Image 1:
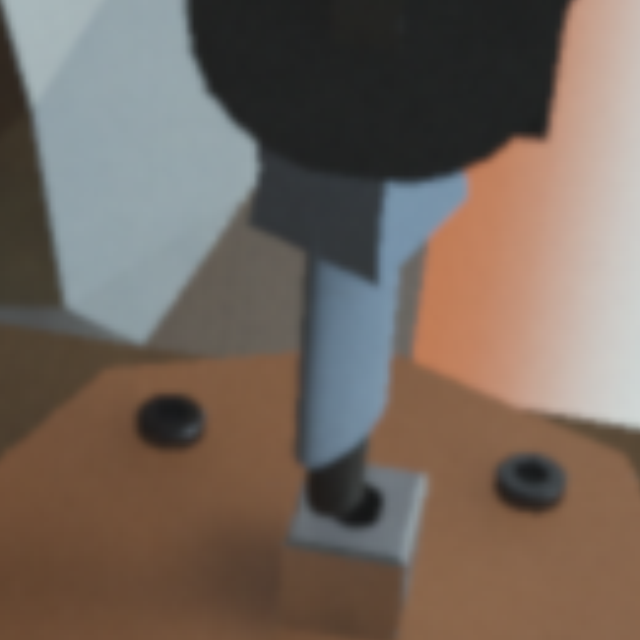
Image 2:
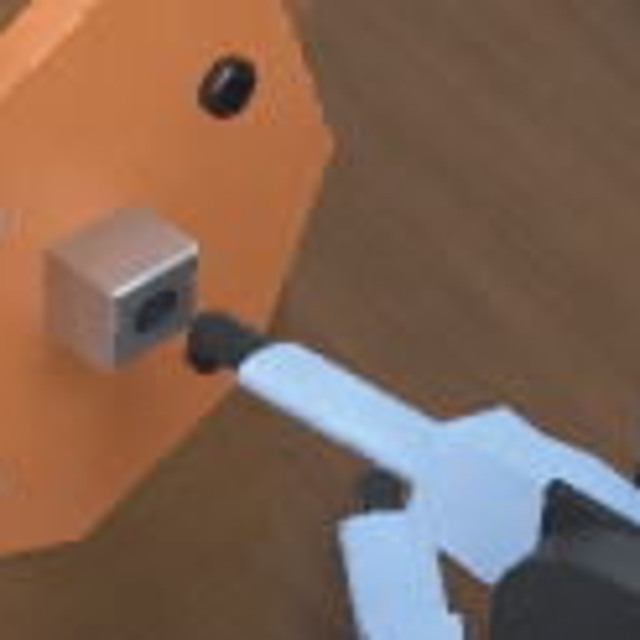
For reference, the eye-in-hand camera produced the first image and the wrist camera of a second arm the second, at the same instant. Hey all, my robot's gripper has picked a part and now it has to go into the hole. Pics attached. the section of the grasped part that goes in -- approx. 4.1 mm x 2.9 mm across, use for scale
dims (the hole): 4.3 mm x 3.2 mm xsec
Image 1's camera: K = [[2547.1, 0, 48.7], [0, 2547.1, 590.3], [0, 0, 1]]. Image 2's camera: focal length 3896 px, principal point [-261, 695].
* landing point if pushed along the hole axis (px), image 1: [331, 527]
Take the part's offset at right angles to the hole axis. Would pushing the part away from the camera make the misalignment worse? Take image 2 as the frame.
Yes
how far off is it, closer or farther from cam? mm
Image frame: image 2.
farther, 2 mm
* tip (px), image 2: [204, 327]
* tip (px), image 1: [334, 495]
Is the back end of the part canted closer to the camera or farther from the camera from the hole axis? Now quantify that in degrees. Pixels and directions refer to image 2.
farther, 4°
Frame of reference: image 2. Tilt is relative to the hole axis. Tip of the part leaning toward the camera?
Yes
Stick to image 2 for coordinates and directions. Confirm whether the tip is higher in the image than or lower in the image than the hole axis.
higher
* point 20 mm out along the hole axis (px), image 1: [387, 237]
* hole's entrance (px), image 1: [357, 505]
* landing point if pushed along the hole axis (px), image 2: [179, 309]
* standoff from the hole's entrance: 3 mm
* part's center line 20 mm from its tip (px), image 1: [354, 242]
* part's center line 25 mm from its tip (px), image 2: [484, 487]
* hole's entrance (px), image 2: [155, 311]
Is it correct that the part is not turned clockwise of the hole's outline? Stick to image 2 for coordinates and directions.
No
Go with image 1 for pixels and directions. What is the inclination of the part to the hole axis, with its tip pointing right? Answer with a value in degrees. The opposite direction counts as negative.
1
